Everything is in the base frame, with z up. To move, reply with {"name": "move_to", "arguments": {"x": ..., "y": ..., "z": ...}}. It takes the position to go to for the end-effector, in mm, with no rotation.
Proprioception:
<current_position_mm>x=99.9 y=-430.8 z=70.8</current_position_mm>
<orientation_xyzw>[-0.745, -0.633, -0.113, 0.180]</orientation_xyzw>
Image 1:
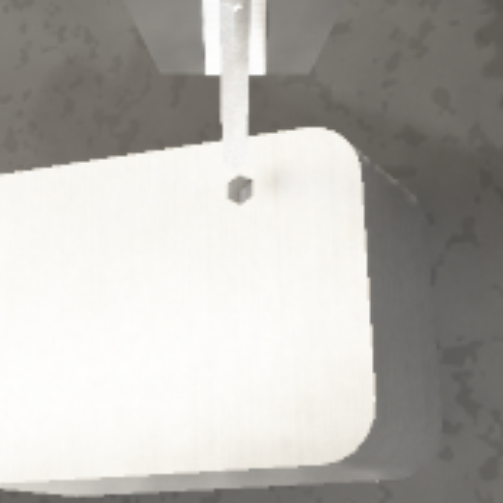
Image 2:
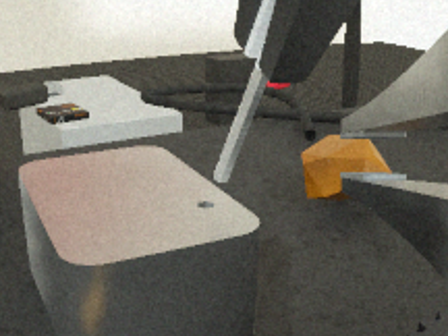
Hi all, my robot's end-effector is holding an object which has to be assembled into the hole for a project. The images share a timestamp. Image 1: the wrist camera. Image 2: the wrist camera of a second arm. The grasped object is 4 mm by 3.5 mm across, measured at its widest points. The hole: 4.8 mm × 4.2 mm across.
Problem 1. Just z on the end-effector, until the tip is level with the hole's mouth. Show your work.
Now at x=99.9 y=-430.8 z=70.8
Move by x=0.0 y=0.0 z=-7.4
x: 99.9 + 0.0 = 99.9
y: -430.8 + 0.0 = -430.8
z: 70.8 - 7.4 = 63.4
Answer: {"name": "move_to", "arguments": {"x": 99.9, "y": -430.8, "z": 63.4}}
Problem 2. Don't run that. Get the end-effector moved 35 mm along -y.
{"name": "move_to", "arguments": {"x": 99.9, "y": -465.8, "z": 70.8}}
